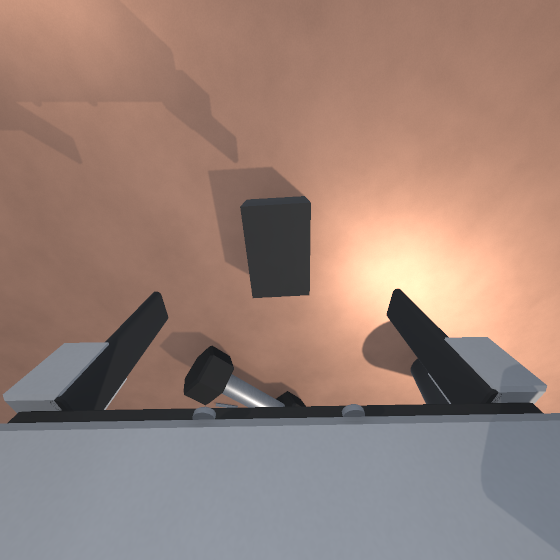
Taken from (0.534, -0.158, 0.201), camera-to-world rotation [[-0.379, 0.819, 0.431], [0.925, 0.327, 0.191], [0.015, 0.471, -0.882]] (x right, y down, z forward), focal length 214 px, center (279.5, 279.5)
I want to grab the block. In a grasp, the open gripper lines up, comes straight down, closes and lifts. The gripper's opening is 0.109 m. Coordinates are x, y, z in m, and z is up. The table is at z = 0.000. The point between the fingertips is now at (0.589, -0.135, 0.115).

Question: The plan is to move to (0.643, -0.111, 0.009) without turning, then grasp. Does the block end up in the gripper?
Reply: No.

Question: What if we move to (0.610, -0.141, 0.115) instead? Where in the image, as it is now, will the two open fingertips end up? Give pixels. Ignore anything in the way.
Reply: (147, 333) and (355, 330)

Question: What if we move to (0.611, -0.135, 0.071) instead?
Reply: (189, 293) and (342, 291)
